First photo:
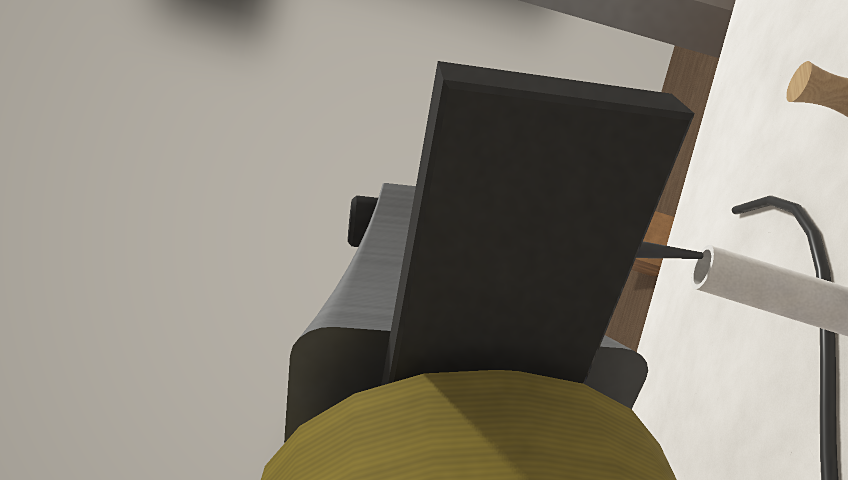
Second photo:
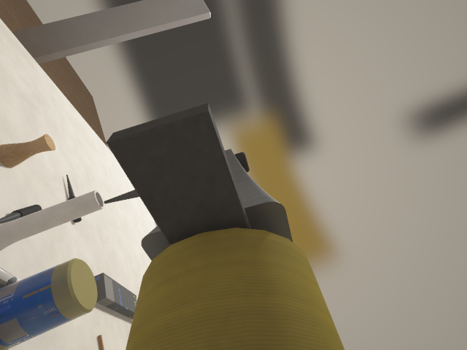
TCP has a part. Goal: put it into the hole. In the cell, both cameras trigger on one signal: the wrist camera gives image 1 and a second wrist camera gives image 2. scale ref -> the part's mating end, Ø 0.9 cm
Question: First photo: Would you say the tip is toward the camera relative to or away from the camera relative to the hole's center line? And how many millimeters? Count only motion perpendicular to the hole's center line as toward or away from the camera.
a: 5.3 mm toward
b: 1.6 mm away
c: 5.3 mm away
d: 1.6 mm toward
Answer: d
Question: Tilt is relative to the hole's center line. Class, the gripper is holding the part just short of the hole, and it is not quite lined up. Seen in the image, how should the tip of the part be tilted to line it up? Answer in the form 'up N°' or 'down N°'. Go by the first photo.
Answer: down 11°
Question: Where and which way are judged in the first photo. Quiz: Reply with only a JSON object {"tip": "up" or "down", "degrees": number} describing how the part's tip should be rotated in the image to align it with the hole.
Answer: {"tip": "down", "degrees": 11}
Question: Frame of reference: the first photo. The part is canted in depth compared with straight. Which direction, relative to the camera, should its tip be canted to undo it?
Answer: Toward the camera
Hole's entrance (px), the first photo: (702, 266)
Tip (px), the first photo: (701, 255)
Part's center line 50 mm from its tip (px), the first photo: (516, 237)
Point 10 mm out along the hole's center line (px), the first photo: (665, 255)
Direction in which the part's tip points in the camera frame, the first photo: [0.98, 0.10, 0.15]
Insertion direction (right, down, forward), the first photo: [0.95, 0.30, -0.06]
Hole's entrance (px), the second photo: (99, 199)
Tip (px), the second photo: (104, 202)
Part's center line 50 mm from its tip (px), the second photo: (180, 180)
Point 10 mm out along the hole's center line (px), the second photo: (115, 193)
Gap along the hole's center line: 1.7 mm
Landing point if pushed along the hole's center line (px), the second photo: (102, 203)
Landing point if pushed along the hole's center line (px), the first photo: (707, 257)
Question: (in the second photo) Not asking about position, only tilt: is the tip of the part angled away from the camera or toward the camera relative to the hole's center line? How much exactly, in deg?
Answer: Away, 16 degrees
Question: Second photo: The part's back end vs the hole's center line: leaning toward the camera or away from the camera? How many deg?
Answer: Toward, 16 degrees
